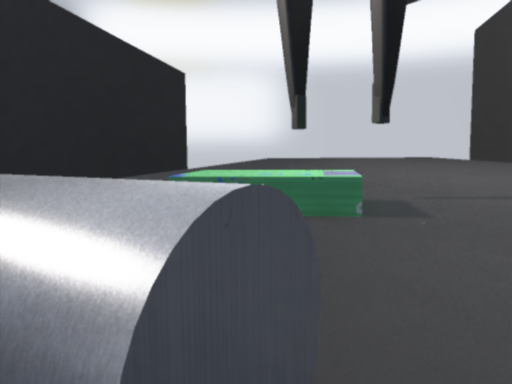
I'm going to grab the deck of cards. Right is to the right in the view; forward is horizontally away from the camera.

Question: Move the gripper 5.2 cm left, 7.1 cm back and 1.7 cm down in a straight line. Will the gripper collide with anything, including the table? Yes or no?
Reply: No
